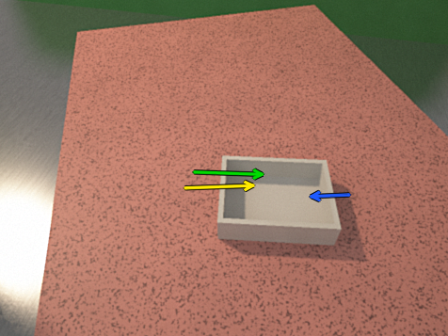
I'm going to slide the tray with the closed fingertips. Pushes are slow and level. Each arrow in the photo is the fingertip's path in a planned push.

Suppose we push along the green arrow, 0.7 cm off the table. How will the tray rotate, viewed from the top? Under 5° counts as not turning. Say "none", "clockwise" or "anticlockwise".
clockwise
